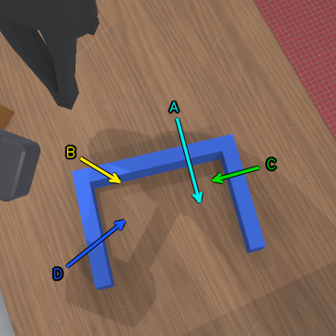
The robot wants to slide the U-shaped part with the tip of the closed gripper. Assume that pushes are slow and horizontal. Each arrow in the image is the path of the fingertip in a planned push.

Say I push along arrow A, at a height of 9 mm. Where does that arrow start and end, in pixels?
From (177, 119) to (199, 201)

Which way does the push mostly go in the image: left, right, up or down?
down

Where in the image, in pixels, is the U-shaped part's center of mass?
(162, 193)

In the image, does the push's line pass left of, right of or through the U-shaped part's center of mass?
Right of it

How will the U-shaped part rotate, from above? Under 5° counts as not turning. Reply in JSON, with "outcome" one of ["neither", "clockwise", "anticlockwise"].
{"outcome": "clockwise"}
